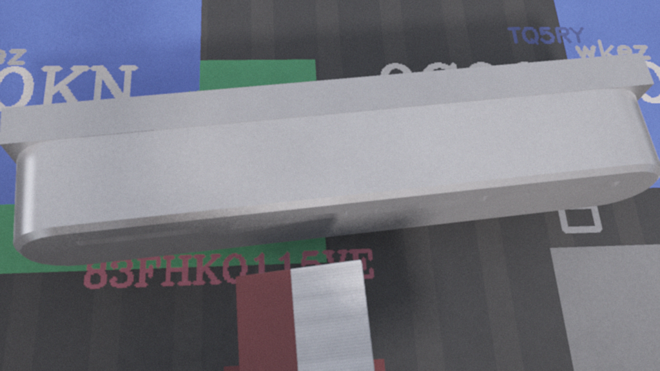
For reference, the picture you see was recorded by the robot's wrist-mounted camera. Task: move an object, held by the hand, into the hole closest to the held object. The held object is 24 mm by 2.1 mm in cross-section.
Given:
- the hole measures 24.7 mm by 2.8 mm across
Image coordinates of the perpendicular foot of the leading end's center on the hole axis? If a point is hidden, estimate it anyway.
(297, 283)
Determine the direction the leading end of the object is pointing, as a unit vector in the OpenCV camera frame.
[-0.09, -0.91, 0.39]
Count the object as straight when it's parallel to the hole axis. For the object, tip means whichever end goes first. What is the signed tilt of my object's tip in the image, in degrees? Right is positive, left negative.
3°
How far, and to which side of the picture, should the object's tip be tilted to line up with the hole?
3° to the left
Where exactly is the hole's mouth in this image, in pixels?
(289, 220)
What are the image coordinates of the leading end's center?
(298, 269)
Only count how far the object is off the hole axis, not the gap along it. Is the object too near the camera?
Yes
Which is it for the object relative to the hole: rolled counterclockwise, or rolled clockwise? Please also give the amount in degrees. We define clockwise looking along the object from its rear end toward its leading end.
counterclockwise, 12°
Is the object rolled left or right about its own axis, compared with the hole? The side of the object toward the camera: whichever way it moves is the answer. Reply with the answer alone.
left
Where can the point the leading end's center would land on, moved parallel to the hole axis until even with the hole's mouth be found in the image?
(289, 202)
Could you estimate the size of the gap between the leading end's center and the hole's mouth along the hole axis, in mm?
13.9 mm
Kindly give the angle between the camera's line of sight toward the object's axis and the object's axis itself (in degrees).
74°
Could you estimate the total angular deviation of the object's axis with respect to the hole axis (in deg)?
3°
